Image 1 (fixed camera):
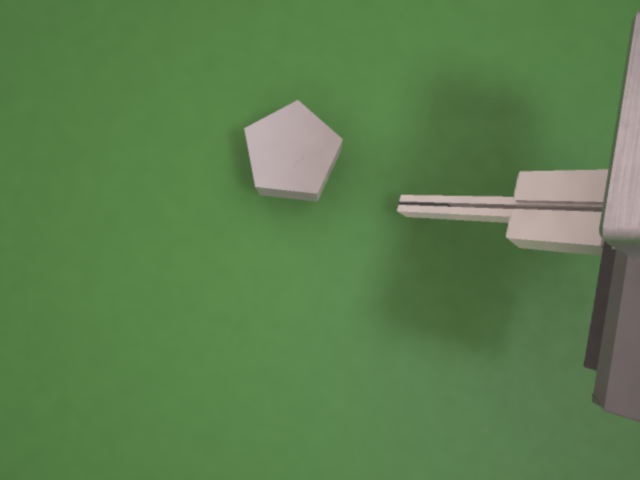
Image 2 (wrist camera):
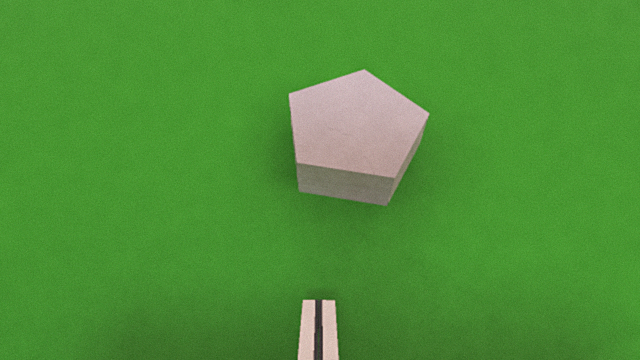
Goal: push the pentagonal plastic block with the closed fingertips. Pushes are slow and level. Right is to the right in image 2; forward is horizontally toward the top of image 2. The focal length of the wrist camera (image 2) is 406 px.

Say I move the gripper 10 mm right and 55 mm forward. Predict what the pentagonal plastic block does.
It slides along with almost no turn.

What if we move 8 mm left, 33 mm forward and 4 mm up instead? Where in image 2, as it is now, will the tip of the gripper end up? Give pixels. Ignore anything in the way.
(294, 213)
